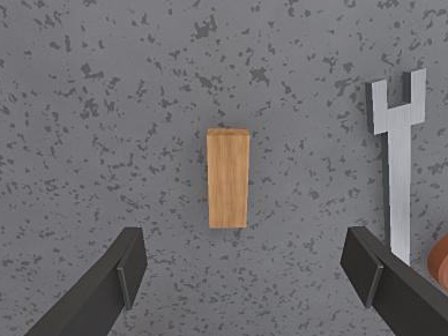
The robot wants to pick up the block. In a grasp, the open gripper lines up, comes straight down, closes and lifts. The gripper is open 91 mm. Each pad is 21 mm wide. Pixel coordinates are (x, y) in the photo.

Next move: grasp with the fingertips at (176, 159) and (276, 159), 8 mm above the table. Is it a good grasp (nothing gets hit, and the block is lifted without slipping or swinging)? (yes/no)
yes
